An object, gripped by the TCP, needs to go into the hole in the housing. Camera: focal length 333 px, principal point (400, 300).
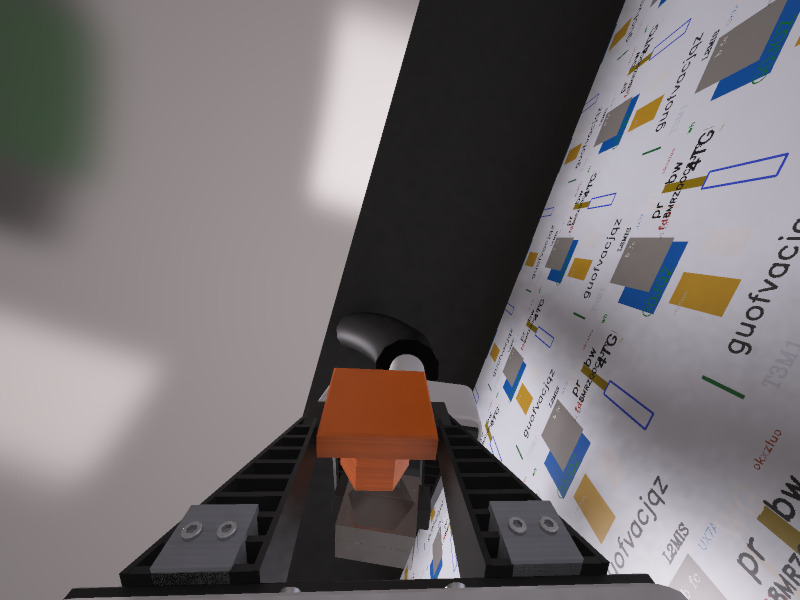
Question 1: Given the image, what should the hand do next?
Roll the object 9° clockwise, as seen from its back end. Move the object 4.4 mm right and 5.9 mm away from the camera. Then slide it straight in.
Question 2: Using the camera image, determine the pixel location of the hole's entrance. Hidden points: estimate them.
(381, 498)
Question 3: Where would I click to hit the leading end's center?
(374, 464)
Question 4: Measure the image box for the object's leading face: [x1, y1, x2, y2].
[342, 441, 406, 491]
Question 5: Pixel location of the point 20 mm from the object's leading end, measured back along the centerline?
(377, 431)
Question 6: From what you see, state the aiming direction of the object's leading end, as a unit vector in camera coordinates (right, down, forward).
[-0.08, 0.93, 0.35]
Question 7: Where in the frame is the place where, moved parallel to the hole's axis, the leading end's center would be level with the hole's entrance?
(371, 509)
